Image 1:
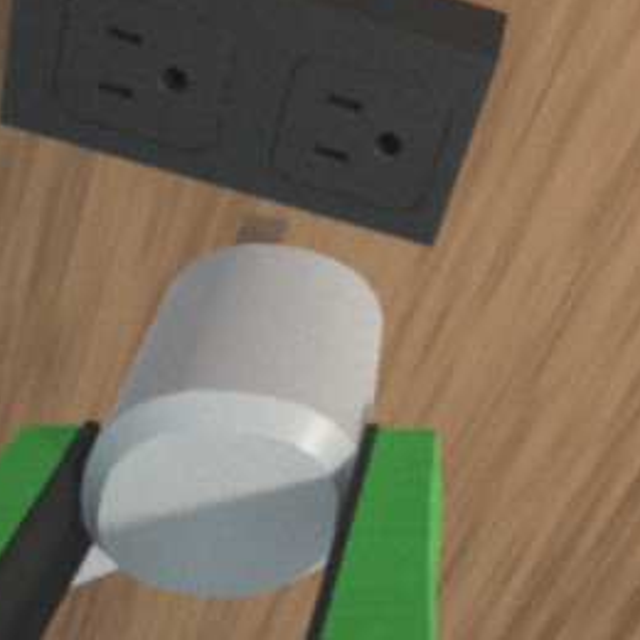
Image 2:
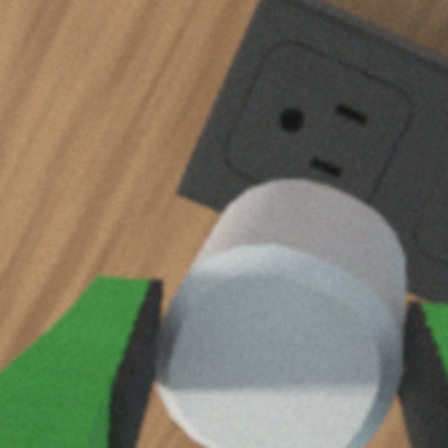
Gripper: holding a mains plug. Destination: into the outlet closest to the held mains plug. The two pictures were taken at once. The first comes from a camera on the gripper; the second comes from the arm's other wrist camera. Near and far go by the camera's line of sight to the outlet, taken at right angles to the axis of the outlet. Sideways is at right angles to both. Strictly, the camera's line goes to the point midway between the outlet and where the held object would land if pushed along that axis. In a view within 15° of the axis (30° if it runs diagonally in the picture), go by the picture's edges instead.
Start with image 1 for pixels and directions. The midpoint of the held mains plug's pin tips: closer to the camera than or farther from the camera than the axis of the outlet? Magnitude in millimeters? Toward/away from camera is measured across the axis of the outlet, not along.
6.1 mm closer

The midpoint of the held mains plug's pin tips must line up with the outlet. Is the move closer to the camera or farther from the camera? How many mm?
6.1 mm farther

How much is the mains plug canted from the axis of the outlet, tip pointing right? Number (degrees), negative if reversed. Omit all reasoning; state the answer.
-6

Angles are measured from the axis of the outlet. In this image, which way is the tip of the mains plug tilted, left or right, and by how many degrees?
Left, 6 degrees

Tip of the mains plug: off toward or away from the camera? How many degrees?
Away, 4°

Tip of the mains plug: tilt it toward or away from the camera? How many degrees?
Toward, 4°
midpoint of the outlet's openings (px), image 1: (360, 137)
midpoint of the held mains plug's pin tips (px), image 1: (293, 259)
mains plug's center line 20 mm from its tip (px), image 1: (268, 347)
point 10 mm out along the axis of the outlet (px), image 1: (348, 161)
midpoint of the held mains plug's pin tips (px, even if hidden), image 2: (313, 238)
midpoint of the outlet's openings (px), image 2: (317, 132)
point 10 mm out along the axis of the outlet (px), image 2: (319, 143)
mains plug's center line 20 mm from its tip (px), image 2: (299, 285)
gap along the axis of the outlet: 50.2 mm
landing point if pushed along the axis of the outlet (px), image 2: (307, 159)
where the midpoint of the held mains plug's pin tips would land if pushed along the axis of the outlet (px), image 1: (364, 111)

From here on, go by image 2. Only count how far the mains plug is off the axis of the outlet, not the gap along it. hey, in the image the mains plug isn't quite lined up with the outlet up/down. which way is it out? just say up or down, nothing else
down

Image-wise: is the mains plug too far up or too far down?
Too far down
